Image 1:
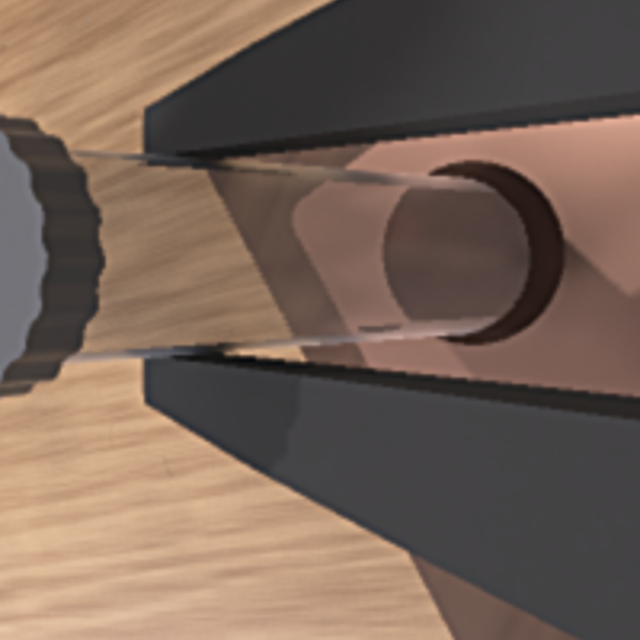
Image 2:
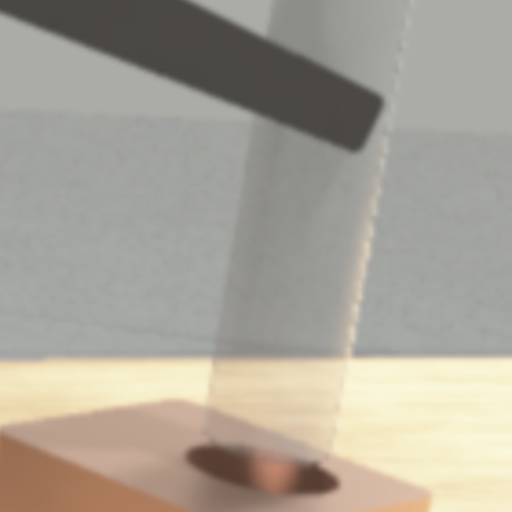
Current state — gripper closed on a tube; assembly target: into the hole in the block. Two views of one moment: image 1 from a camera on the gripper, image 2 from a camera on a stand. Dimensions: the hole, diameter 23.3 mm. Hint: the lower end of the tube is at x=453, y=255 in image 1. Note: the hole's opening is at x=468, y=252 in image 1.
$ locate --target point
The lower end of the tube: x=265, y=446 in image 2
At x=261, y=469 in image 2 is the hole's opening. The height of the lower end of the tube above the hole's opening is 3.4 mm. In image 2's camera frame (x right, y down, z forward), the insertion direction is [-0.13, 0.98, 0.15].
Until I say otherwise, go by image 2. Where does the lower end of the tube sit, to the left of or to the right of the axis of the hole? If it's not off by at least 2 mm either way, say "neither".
neither
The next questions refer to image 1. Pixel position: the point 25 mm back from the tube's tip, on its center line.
x=341, y=255
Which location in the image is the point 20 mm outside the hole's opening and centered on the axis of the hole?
x=383, y=252
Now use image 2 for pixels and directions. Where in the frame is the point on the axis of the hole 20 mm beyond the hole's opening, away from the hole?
x=283, y=340
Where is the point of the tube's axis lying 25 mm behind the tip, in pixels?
x=293, y=285
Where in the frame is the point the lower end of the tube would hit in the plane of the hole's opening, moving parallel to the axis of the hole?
x=262, y=468
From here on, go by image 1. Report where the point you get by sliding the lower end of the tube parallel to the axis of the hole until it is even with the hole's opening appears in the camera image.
x=467, y=255
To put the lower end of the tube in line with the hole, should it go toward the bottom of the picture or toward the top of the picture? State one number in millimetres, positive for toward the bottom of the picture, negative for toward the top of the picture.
-0.4
